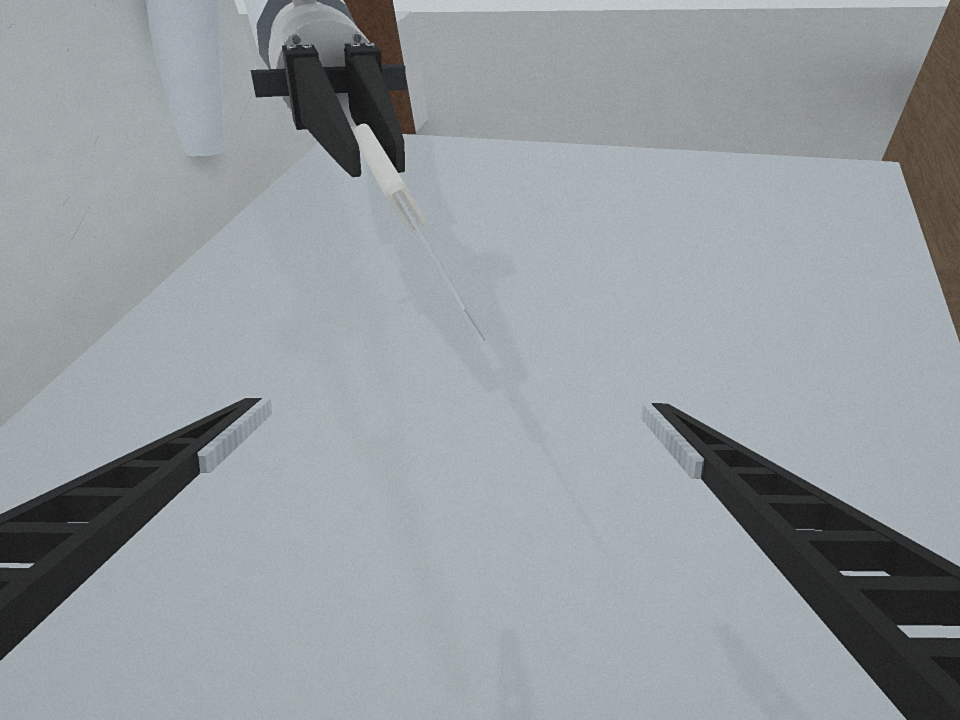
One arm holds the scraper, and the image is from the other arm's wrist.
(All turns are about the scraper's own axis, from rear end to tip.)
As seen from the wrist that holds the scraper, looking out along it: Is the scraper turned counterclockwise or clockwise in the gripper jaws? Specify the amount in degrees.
Clockwise, 28.6°

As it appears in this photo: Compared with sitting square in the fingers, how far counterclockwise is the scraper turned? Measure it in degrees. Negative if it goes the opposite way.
28.6

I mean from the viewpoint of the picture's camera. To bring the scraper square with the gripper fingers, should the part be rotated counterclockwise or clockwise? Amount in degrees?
Clockwise, 28.6°

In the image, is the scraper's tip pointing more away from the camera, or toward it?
Toward
